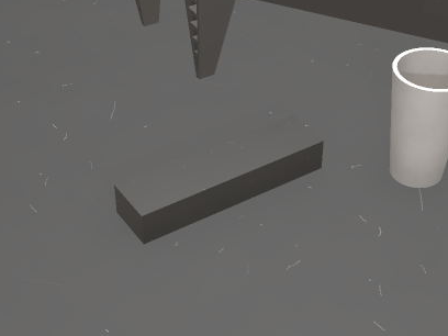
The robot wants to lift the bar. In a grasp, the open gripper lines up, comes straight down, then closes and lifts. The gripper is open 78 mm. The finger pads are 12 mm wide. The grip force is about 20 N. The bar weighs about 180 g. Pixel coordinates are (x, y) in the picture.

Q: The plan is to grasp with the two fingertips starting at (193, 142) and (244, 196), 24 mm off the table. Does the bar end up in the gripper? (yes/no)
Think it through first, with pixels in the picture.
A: Way in: clear.
The fingers overlap it by 5 mm from their tips.
Width at the pads: 42 mm
Once gripped, the pads press on it head-on.
Weight: about 180 g
Center of mass: (222, 176), 4 mm horizontally from the middle of where it's gripped
The pads can hold that.
Answer: yes
